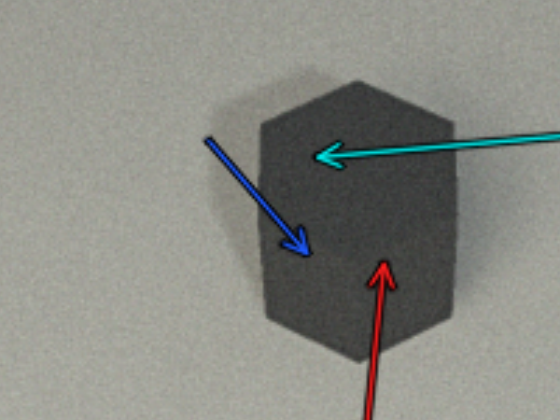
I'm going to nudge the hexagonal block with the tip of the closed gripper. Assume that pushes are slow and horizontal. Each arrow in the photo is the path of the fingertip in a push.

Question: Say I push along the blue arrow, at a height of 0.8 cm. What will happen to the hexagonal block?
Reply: It slides, and turns counterclockwise by about 25° (seen from above).
